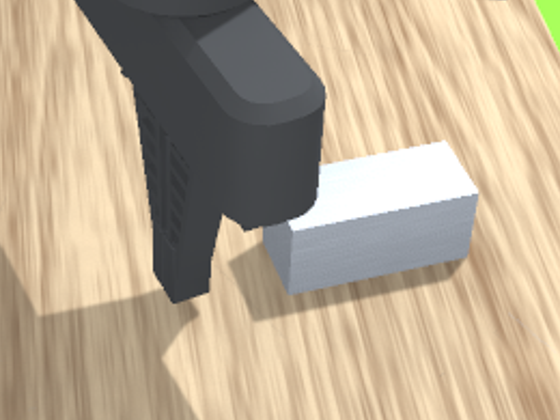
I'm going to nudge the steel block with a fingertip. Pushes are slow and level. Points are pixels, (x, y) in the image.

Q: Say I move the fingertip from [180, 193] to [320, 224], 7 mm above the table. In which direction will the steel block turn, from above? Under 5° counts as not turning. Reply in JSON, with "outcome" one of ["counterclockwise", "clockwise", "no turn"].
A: {"outcome": "counterclockwise"}
